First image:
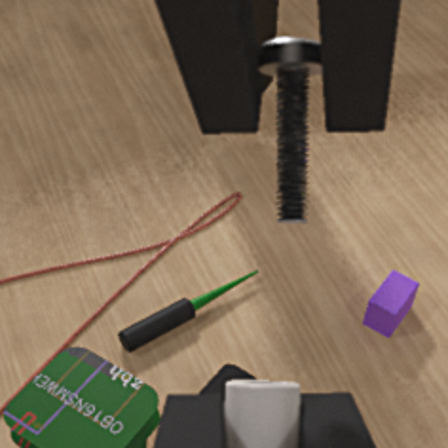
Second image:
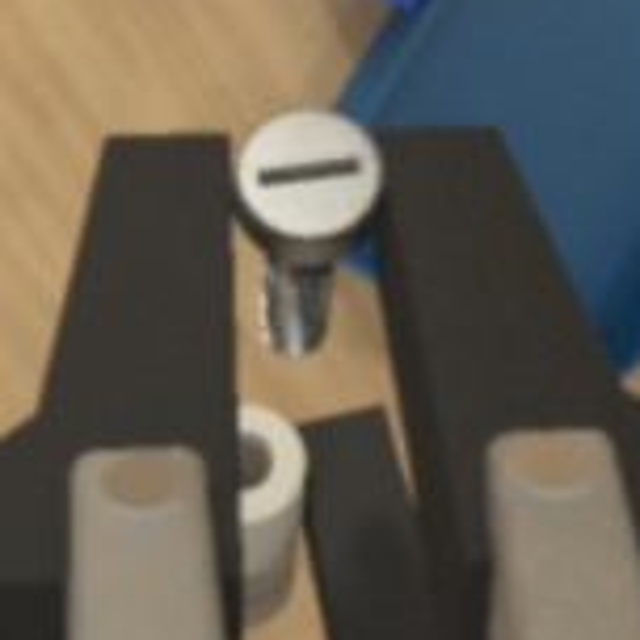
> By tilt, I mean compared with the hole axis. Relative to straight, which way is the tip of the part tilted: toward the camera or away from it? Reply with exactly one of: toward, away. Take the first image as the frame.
away
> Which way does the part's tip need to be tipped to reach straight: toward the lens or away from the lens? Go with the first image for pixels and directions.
Toward the lens, by 8°.
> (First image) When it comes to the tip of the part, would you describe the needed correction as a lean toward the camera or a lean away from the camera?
Toward
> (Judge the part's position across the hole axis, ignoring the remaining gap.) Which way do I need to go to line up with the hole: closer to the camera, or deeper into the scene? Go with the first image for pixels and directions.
Deeper into the scene.
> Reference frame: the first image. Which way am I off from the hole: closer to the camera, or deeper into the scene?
Closer to the camera.
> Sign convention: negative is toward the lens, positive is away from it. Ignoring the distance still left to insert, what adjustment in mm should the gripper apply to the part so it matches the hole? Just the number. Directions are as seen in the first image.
1.5
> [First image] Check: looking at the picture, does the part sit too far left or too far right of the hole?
Too far right
